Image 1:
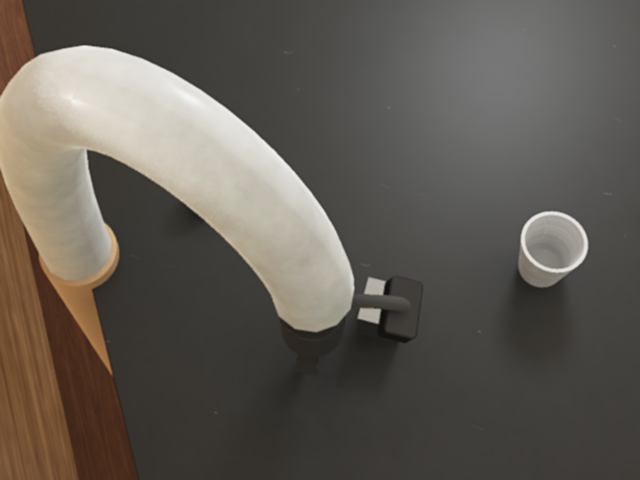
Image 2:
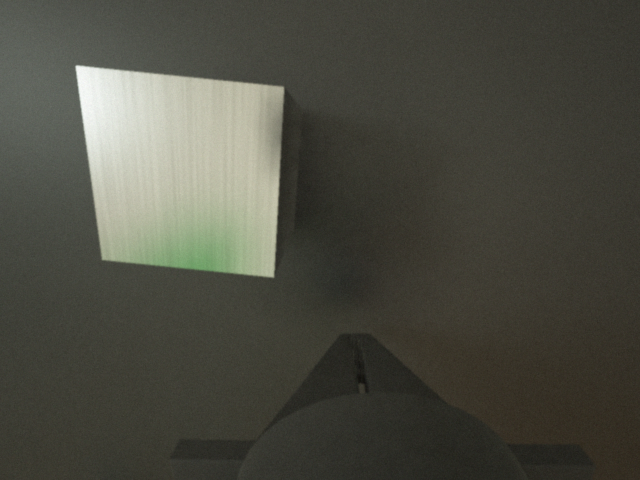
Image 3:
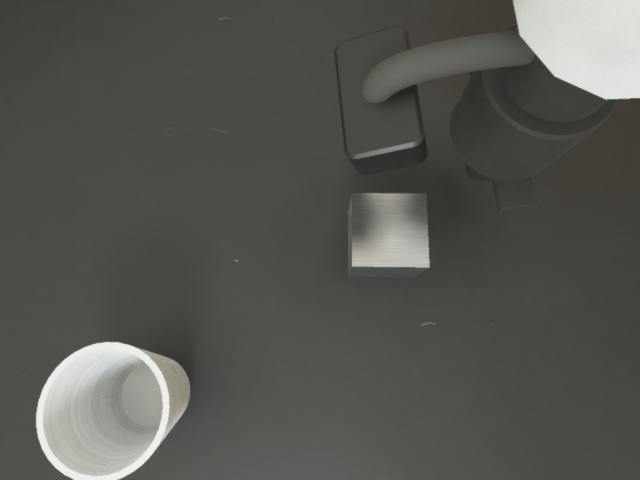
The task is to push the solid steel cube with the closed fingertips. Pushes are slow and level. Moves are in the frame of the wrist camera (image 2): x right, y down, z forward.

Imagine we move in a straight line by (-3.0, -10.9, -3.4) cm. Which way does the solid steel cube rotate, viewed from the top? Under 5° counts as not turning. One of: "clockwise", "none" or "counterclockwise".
counterclockwise

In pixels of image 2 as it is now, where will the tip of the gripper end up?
(277, 46)

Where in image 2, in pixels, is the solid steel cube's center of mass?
(217, 172)

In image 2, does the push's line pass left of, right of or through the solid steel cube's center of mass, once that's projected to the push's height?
Right of it

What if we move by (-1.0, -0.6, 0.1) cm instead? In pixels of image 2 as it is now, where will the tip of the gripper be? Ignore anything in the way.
(332, 323)
